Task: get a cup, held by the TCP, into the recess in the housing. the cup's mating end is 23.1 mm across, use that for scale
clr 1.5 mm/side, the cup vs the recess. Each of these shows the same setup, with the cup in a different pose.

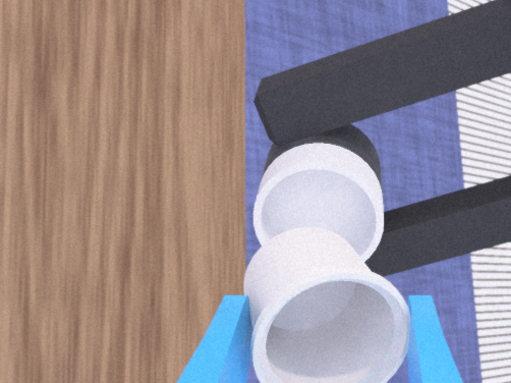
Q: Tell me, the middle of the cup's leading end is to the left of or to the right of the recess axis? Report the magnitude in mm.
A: left, 1.9 mm

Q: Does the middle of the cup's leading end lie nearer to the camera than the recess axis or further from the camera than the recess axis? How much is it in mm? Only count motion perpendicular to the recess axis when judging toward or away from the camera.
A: nearer, 1.4 mm

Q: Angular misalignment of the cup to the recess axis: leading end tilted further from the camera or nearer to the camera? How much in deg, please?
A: further, 7°
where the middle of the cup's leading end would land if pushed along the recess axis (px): [311, 216]
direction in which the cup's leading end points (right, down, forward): [-0.31, -0.54, 0.78]

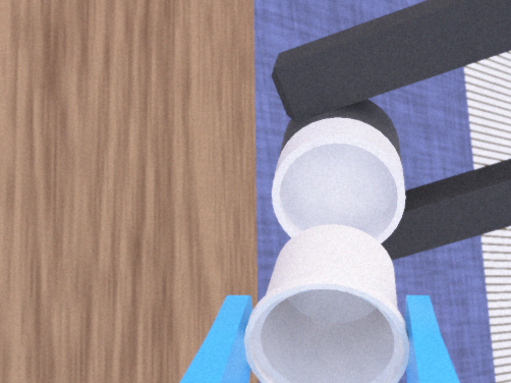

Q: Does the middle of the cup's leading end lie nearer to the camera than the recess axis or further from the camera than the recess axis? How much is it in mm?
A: further, 3.2 mm

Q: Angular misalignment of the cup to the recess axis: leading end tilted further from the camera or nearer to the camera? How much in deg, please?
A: 0°
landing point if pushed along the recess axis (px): [338, 212]
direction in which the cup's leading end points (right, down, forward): [0.03, -0.62, 0.78]

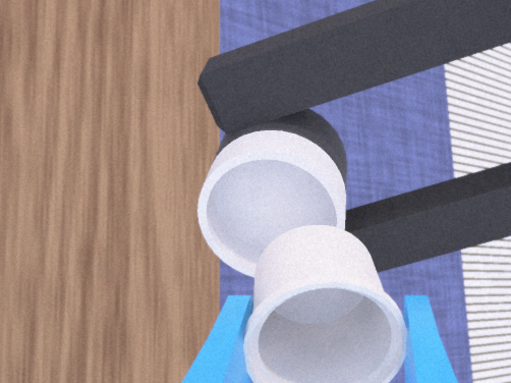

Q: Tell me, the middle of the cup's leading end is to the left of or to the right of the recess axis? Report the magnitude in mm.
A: right, 10.0 mm

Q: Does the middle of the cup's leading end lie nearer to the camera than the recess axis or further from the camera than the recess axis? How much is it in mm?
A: further, 4.4 mm

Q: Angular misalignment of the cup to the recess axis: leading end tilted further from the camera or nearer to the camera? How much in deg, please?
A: further, 2°
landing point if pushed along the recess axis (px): [317, 246]
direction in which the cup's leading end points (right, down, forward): [-0.14, -0.61, 0.78]

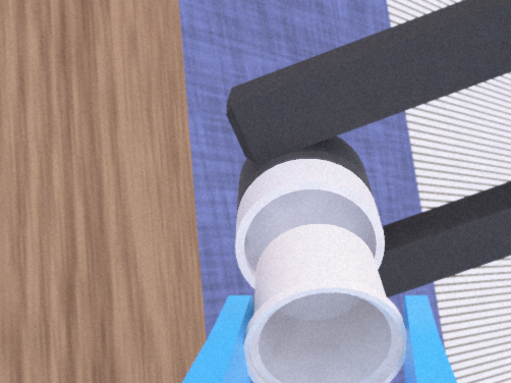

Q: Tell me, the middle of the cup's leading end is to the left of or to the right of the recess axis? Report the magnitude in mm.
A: right, 0.4 mm

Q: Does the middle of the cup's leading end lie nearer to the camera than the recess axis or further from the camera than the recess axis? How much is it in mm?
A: further, 2.2 mm

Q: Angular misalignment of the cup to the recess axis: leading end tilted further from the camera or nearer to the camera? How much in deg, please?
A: nearer, 2°
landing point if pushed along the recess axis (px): [314, 258]
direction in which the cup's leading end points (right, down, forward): [-0.13, -0.65, 0.75]

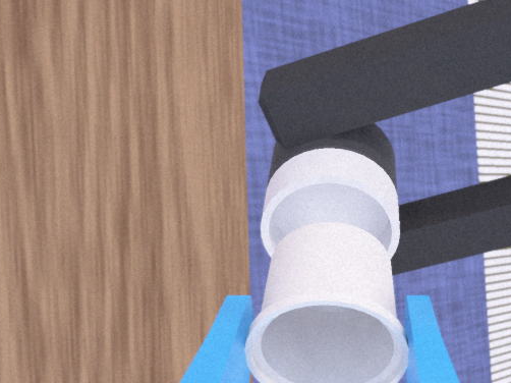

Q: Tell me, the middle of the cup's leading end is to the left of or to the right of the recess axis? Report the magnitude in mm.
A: right, 0.4 mm

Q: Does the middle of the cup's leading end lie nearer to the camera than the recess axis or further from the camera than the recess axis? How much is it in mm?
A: nearer, 3.9 mm

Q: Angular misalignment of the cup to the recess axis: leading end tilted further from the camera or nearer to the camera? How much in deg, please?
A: 0°
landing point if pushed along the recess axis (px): [333, 220]
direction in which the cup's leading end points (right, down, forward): [0.00, -0.74, 0.68]

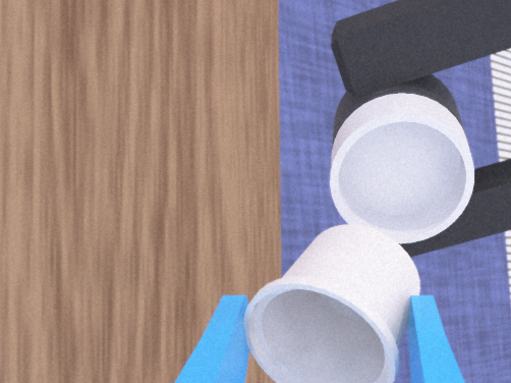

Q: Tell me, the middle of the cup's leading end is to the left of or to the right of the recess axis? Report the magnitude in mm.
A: left, 8.8 mm

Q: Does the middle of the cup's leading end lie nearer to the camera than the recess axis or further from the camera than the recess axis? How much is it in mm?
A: further, 9.2 mm
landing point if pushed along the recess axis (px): [361, 224]
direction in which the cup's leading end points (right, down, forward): [0.35, -0.62, 0.70]

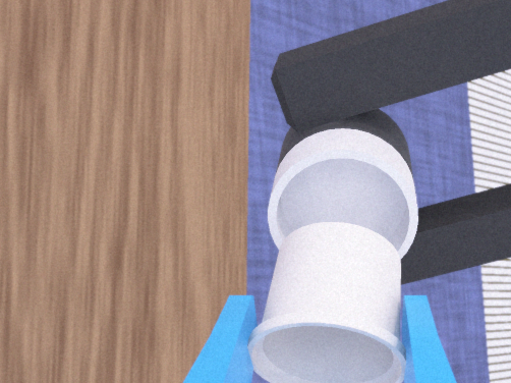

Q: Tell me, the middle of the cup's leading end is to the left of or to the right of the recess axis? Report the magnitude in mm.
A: left, 0.3 mm

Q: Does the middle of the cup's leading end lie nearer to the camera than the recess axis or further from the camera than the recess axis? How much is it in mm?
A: further, 3.8 mm

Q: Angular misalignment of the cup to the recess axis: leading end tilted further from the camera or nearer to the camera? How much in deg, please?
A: nearer, 20°
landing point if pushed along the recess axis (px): [340, 237]
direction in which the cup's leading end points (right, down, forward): [0.09, -0.85, 0.52]

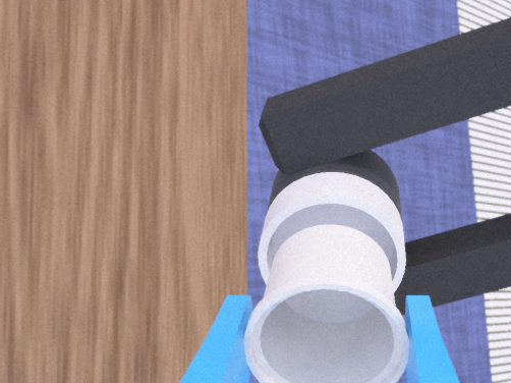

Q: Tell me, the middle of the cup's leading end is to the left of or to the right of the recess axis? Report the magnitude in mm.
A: 0.0 mm

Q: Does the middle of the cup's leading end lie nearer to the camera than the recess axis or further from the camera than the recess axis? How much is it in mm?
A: 0.0 mm

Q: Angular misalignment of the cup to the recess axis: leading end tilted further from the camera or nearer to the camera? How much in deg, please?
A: 0°
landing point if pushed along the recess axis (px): [332, 262]
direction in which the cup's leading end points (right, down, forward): [0.00, -0.63, 0.78]
